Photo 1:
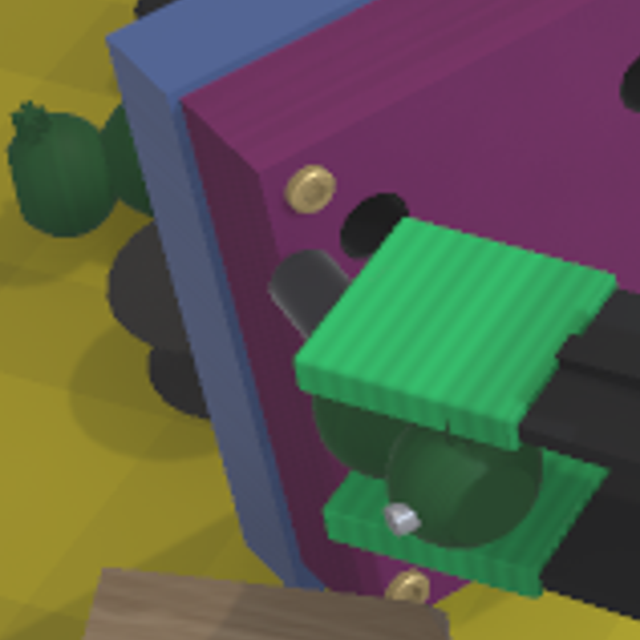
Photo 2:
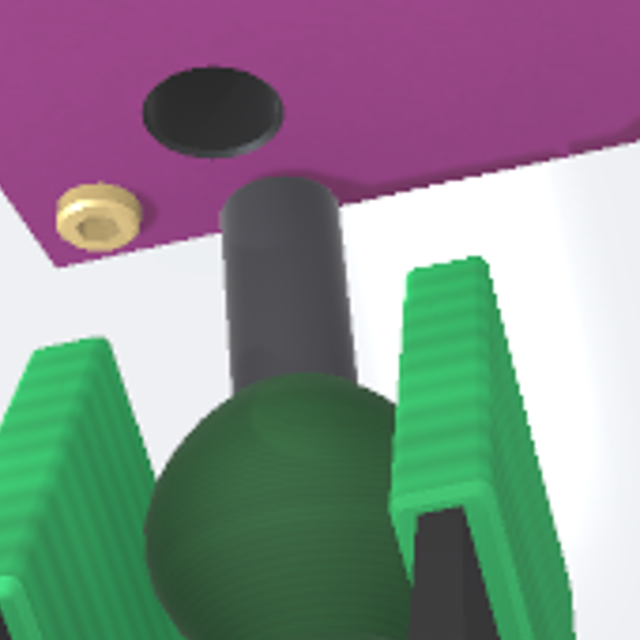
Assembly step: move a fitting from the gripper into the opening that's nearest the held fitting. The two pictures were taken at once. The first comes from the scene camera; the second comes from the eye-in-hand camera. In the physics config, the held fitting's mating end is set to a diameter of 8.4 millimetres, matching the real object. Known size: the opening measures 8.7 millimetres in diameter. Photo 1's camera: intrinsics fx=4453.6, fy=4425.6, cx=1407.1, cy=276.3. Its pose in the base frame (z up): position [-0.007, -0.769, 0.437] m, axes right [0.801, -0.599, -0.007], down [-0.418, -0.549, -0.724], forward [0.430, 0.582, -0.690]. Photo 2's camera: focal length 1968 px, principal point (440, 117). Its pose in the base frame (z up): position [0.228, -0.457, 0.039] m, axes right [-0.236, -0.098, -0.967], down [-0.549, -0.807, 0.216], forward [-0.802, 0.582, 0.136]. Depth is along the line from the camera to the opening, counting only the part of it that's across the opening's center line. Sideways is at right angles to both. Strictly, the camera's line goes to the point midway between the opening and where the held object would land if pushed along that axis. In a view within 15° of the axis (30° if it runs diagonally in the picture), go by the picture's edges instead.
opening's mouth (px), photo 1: (374, 226)
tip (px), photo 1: (300, 276)
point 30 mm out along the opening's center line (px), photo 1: (512, 355)
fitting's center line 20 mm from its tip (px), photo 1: (380, 372)
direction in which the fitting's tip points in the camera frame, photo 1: [-0.61, -0.56, 0.56]
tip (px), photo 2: (279, 208)
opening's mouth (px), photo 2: (213, 114)
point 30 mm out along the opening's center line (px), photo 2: (214, 511)
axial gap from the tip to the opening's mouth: 0 mm
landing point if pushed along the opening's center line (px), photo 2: (279, 203)
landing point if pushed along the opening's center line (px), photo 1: (298, 274)
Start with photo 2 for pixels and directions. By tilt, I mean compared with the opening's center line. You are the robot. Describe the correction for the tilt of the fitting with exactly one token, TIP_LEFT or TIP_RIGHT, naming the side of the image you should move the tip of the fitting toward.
TIP_RIGHT
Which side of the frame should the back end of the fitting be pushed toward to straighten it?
Left
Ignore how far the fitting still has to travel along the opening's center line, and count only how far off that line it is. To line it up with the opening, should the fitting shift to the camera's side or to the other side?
the camera's side
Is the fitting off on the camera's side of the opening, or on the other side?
the other side
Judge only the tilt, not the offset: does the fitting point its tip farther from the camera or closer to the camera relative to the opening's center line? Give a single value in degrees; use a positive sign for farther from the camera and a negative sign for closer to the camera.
-4
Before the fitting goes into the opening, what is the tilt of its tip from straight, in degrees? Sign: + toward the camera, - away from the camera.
+4°
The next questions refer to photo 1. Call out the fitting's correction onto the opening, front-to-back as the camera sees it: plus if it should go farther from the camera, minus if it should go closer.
+3 mm
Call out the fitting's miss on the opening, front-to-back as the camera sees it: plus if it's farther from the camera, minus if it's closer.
-3 mm
